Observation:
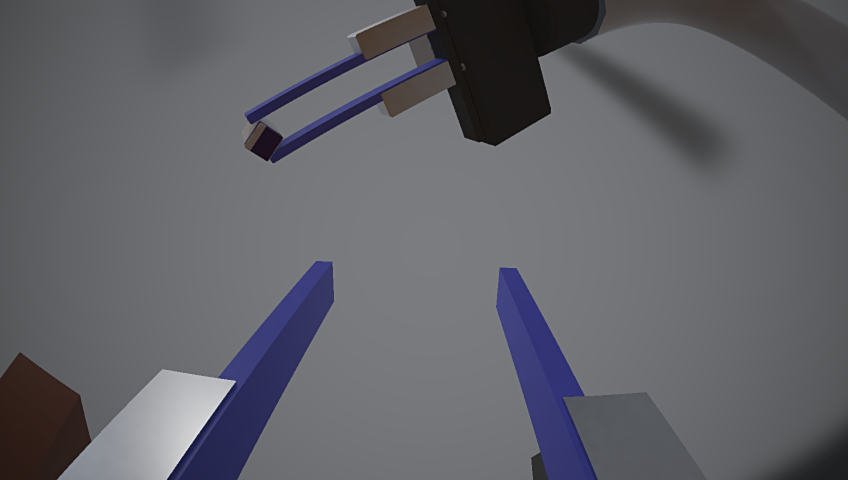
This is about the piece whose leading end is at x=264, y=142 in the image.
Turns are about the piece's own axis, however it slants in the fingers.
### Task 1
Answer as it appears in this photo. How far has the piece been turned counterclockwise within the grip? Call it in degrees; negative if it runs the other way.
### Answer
27
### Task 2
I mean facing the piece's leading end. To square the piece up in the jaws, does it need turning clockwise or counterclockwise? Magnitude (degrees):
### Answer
27° clockwise
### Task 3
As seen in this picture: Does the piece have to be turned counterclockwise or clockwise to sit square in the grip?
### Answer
clockwise
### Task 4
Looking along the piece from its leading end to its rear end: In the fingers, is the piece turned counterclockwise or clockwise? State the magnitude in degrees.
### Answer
27° counterclockwise
